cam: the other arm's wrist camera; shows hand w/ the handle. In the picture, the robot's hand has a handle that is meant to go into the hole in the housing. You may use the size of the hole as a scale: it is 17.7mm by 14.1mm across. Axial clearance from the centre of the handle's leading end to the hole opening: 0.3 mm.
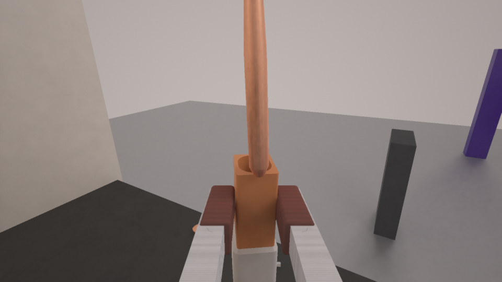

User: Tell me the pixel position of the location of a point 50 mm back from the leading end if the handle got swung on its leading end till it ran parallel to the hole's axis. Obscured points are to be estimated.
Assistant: (263, 32)
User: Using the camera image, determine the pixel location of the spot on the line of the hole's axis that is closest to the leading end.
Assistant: (254, 162)
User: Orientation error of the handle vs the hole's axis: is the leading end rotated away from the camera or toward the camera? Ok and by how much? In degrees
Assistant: Toward, 2°
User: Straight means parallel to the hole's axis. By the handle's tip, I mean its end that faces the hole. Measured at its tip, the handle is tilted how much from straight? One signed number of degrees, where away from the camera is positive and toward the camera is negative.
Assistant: -2°
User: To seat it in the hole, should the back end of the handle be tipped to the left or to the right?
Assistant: right
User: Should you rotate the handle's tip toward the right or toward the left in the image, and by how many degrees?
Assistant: Toward the left, 3°
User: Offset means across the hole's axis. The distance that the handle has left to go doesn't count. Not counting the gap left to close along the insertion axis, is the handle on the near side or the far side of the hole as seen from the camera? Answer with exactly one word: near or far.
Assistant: near
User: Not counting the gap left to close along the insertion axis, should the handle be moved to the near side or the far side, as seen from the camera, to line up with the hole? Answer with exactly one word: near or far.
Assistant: far
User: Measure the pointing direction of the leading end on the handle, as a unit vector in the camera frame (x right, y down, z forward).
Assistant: [0.05, 0.95, 0.30]
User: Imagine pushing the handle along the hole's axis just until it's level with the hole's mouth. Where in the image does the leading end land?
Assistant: (259, 174)
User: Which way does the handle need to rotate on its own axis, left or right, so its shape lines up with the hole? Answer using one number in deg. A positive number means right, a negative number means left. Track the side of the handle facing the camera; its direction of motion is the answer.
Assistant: 15
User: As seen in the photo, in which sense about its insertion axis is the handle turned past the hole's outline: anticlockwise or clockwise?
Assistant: clockwise
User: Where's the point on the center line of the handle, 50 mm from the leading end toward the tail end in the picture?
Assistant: (254, 33)
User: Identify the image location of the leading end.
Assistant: (259, 173)
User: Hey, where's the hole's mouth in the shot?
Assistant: (254, 163)
